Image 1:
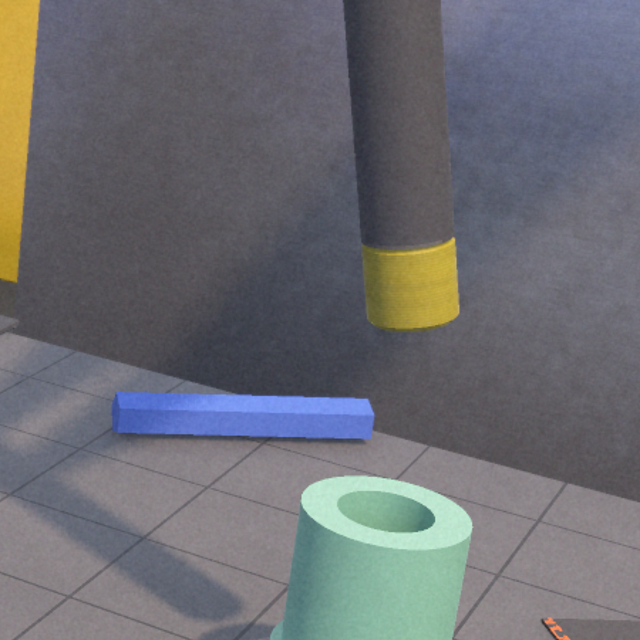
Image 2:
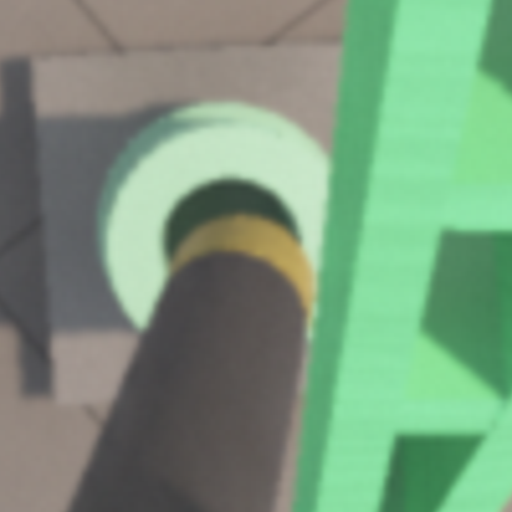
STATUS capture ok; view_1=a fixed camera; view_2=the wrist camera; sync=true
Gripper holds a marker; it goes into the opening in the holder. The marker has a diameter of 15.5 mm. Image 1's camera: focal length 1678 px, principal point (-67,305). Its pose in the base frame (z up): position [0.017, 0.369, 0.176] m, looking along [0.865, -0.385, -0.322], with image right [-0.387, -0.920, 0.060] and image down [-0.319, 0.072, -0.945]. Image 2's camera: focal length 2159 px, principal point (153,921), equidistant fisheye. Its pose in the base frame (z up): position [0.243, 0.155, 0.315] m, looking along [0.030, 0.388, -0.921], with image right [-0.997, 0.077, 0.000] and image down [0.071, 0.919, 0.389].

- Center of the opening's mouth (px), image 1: (385,511)
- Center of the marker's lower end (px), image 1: (413,320)
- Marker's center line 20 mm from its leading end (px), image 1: (405,208)
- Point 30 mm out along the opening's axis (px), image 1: (411,356)
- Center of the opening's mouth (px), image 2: (231,246)
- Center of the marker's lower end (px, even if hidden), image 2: (242,283)
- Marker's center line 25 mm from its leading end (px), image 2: (221,354)
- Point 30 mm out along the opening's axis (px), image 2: (240,270)
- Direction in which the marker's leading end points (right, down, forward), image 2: [0.12, -0.54, 0.83]
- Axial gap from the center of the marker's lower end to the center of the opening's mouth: 37 mm
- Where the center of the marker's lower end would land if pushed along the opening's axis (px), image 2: (230,252)
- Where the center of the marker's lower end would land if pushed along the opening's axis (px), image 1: (382,511)

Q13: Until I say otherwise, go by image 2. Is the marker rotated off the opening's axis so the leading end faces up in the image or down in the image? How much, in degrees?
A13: 10 deg up

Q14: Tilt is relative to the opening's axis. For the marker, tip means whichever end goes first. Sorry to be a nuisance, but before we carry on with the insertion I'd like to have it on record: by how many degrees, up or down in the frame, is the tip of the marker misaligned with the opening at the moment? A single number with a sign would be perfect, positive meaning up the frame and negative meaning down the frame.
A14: +10°

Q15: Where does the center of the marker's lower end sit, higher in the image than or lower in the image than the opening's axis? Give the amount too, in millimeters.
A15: 1 mm lower

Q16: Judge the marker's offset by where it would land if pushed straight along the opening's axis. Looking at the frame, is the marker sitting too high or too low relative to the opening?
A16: Too low

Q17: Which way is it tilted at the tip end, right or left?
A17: right

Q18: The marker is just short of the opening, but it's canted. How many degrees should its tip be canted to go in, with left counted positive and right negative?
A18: +7°
